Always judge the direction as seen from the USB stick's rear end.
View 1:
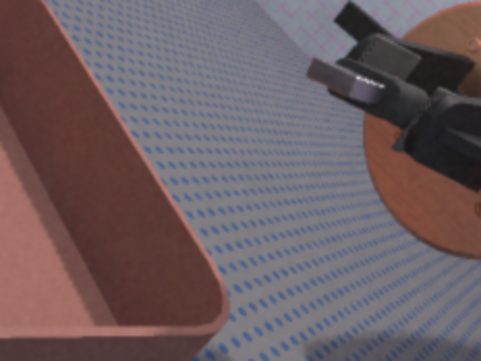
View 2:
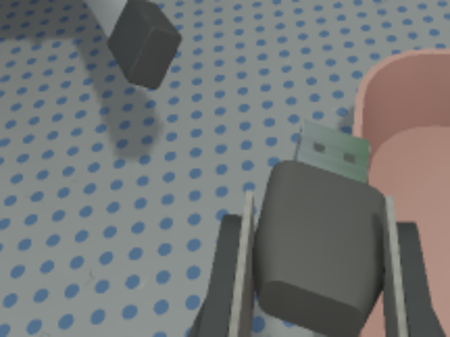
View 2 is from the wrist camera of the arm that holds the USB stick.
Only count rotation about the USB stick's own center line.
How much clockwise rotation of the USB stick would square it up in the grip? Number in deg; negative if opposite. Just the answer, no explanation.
-15

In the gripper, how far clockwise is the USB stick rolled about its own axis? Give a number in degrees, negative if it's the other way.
15
